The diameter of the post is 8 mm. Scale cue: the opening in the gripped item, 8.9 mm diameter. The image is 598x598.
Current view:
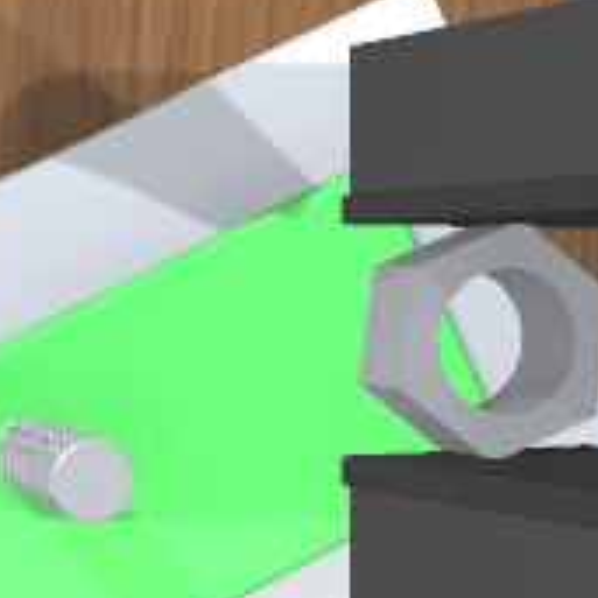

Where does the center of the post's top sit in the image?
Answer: (94, 481)
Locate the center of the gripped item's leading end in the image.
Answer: (457, 338)
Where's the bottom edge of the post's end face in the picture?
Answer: (85, 522)
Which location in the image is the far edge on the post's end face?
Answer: (134, 489)
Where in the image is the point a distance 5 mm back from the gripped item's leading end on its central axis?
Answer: (493, 340)
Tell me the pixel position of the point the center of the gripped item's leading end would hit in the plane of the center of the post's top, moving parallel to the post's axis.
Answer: (210, 322)
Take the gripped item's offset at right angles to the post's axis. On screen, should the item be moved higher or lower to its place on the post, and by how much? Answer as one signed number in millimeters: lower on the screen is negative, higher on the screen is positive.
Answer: -16 mm
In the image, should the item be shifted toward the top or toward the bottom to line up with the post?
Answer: Toward the bottom
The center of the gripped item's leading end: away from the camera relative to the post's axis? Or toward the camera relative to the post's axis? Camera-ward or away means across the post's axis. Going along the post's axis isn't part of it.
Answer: away
